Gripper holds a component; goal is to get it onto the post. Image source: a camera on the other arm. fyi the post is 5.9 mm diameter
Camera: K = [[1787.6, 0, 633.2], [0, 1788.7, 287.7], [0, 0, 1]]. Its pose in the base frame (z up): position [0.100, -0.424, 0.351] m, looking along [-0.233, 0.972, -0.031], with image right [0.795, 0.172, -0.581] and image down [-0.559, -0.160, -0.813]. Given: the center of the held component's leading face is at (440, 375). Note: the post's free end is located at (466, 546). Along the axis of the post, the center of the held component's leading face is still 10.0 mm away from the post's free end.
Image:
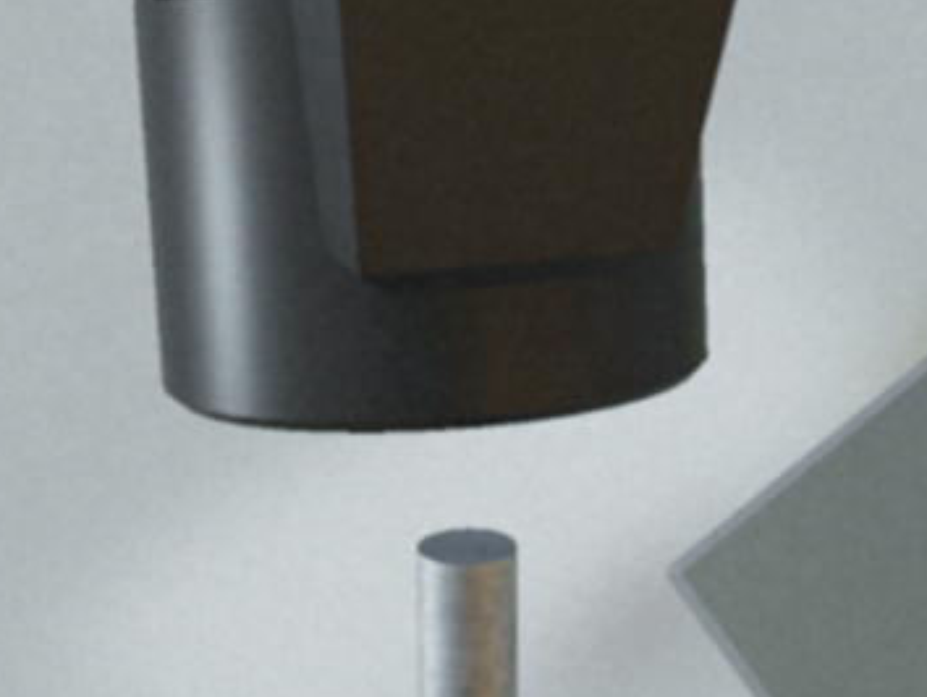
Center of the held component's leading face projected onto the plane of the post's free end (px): (442, 541)
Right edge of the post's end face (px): (517, 544)

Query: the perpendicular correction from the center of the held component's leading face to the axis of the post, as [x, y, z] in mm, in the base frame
[1.2, -0.4, -1.0]

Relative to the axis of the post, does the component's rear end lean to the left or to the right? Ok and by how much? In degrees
2° left
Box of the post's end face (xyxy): [416, 527, 517, 565]
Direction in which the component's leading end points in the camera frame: [0.04, 0.99, 0.15]

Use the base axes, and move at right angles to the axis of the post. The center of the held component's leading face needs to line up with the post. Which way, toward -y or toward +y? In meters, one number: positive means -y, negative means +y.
0.000
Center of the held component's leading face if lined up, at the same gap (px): (465, 379)

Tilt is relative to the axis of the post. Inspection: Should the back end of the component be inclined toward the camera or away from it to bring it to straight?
The back end should be inclined 6° toward the camera.
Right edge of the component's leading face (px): (707, 361)
